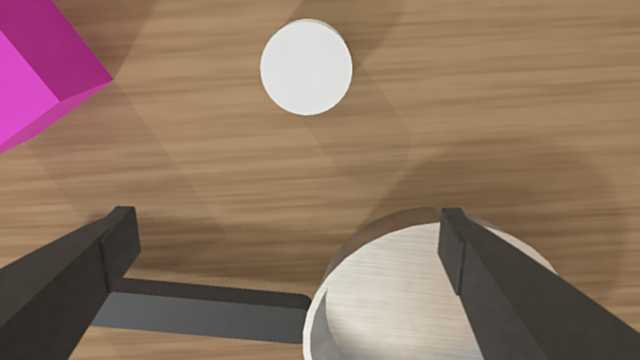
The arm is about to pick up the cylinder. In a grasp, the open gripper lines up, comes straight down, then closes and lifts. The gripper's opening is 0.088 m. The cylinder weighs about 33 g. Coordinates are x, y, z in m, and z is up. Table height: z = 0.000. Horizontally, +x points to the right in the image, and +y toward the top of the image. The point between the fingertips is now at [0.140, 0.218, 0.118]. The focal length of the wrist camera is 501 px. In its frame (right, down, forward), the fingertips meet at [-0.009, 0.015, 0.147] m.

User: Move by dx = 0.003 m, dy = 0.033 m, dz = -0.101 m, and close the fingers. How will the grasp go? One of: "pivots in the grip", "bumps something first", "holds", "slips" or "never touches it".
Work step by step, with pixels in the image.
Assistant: Open fingertips: [212, 67] and [404, 67]
Their height above the table: 0.017 m
Way in: clear.
The fingers overlap it by 0.012 m from their tips.
Width at the pads: 0.039 m
Once gripped, the pads press on it head-on.
Weight: about 33 g
Center of mass: [307, 65], 0.001 m horizontally from the middle of where it's gripped
The pads can hold that.
Answer: holds
